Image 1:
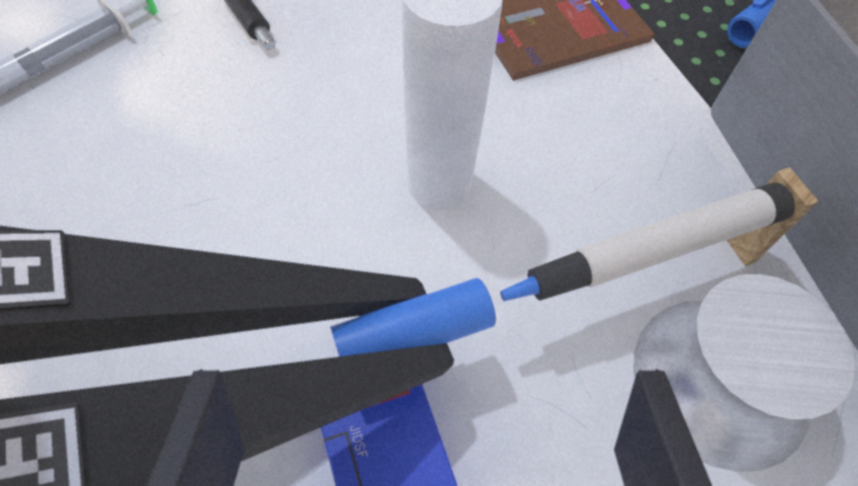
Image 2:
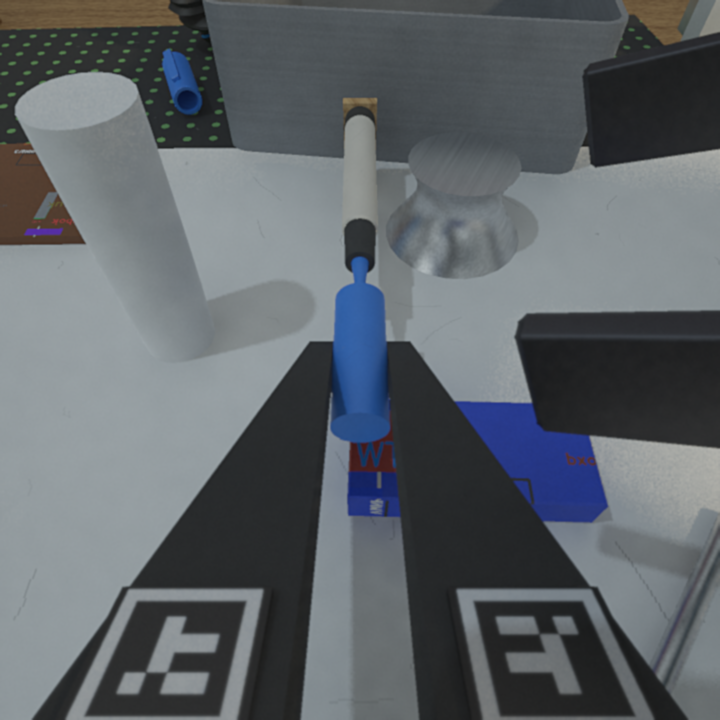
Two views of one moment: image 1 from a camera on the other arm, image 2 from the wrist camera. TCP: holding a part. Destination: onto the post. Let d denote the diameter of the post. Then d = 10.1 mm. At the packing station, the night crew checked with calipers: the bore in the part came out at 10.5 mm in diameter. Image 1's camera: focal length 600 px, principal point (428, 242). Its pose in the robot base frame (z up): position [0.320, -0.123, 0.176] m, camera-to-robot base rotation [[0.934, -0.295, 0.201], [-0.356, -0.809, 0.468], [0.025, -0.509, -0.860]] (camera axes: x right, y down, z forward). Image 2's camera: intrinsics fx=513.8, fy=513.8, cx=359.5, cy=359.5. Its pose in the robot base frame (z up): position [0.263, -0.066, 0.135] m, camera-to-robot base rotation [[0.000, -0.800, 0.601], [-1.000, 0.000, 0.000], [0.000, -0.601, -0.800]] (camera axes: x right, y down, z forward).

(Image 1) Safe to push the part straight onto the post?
Yes. It's lined up and straight, so slide it straight on.
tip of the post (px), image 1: (502, 296)
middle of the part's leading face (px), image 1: (485, 301)
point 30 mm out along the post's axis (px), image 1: (396, 332)
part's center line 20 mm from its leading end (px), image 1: (415, 325)
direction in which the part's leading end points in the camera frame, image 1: [0.93, -0.29, 0.21]
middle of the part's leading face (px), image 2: (359, 299)
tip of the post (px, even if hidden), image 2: (360, 287)
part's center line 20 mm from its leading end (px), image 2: (359, 356)
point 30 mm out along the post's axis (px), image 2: (360, 372)
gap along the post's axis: 5 mm
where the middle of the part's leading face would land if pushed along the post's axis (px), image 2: (359, 287)
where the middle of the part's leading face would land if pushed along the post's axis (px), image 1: (502, 296)
